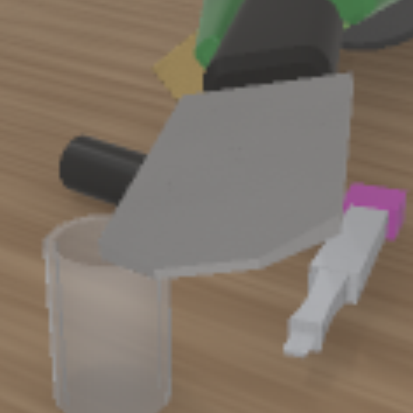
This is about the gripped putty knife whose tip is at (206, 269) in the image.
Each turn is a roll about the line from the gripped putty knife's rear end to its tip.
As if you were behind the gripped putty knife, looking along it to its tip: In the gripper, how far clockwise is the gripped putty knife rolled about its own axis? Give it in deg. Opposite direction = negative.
-30
